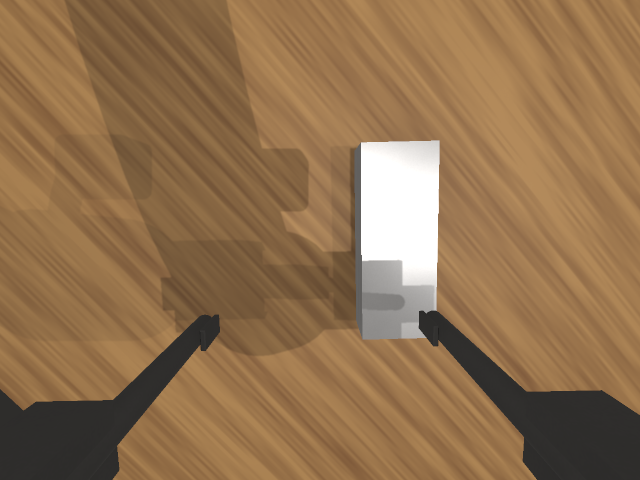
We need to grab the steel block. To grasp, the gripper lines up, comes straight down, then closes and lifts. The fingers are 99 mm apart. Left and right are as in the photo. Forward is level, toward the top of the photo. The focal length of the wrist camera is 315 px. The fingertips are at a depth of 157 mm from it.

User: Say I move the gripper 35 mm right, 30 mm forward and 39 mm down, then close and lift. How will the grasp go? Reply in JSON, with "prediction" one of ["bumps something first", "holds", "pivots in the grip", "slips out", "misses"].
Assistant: {"prediction": "holds"}

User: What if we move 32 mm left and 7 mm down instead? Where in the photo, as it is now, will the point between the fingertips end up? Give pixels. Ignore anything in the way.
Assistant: (258, 316)

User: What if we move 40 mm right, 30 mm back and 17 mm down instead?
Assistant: (390, 361)

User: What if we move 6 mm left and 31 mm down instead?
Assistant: (308, 301)
